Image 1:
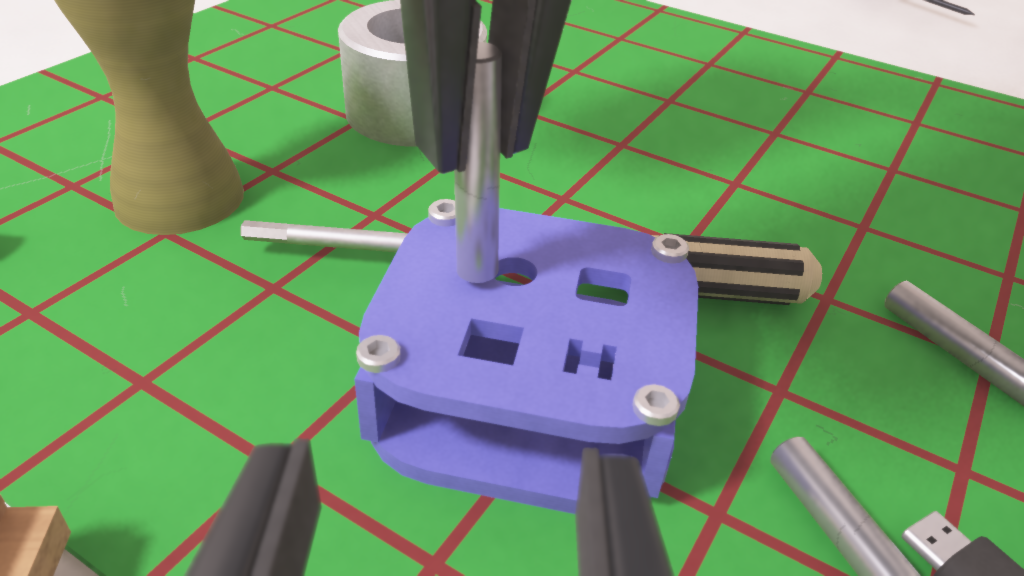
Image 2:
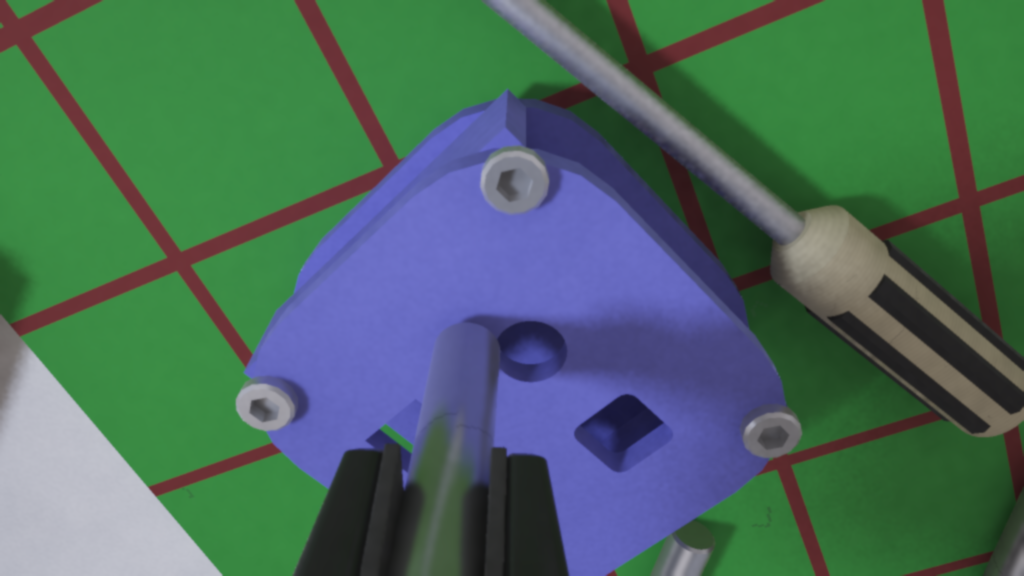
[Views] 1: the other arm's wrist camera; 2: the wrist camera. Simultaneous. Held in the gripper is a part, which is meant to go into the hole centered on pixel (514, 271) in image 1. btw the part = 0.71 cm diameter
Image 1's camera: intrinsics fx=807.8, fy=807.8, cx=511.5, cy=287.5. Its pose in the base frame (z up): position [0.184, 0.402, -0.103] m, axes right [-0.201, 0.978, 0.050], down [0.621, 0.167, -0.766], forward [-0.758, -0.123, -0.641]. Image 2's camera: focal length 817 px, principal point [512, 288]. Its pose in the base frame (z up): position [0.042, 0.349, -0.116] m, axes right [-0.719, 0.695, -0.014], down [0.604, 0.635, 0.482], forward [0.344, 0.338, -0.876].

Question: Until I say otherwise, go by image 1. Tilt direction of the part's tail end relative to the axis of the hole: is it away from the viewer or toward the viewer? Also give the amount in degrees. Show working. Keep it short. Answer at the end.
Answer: Tip at [477, 272]
30 mm back along its center line: [476, 110]
If it were straight, that would be at [482, 113]
The difference has a component of 2.5 px away from the viewer
At about 3.23 px/mm, that's 2.5 / 3.23 = 0.8 mm
Its tail end leans asin(0.8 / 30) = 2° that way, so its tip points toward the viewer
Final answer: Away, 2 deg

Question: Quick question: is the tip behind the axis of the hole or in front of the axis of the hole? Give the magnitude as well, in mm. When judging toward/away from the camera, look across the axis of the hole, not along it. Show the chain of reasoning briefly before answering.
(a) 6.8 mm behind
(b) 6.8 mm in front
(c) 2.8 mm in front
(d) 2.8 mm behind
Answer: Image 1: tip at [477, 272], hole at [514, 271]
Image 2: tip at [467, 349], hole at [530, 352]
Let g be the gap along the axis, d the offset away from image 1's camera, and s the offset to the right in image 1
s ≈ -6.4 mm
In image 1 it looks -0.5 mm out along the axis: 0.78 g + 0.62 d + 0.02 s = -0.5
In image 2 it looks -0.4 mm out along the axis: 0.55 g - 0.67 d + 0.5 s = -0.4
Solving: g = 1.7 mm, d = -2.8 mm
Final answer: c

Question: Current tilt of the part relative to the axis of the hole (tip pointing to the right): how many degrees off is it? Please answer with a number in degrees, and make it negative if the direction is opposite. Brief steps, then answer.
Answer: Tip at [477, 272]
30 mm back along its center line: [476, 110]
If it were straight, that would be at [482, 113]
The difference has a component of 5.4 px to the left
At about 6.78 px/mm, that's 5.4 / 6.78 = 0.8 mm
Its tail end leans asin(0.8 / 30) = 2° that way, so its tip points to the right
Final answer: +2

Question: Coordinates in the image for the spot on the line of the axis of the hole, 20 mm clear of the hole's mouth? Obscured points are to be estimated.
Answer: [521, 173]

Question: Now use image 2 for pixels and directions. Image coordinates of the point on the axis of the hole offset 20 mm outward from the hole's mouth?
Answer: [531, 476]

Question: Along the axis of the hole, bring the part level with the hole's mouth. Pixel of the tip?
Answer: [468, 340]

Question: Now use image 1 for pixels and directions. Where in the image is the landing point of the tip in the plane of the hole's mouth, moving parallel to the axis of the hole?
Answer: [477, 279]
